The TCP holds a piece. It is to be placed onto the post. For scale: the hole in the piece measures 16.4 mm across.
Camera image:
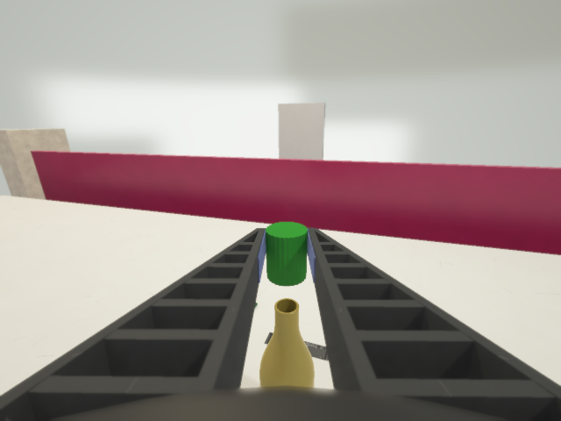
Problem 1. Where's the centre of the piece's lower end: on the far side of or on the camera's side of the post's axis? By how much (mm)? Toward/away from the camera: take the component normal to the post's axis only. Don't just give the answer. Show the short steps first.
Lower end at [286, 274], post at [286, 305]
Gap along the axis ≈ 24.1 mm
Pushed straight on, it lands at [286, 310]
Its miss has a component of 4.7 px towards the camera
Scale that way ≈ 1.12 px/mm
Offset = 4.7 / 1.12 = 4.2 mm
Answer: Camera's side, 4.2 mm
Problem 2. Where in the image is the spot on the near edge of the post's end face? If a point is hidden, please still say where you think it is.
[286, 314]
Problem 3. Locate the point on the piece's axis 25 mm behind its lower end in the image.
[286, 233]
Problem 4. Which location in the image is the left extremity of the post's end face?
[274, 305]
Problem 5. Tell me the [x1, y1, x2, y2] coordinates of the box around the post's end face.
[274, 297, 299, 314]
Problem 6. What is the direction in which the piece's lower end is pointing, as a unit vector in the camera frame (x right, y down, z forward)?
[0.01, 0.94, 0.33]
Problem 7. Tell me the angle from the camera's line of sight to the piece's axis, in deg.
58°
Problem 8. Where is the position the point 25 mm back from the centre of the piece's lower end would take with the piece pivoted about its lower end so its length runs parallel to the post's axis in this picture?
[286, 233]
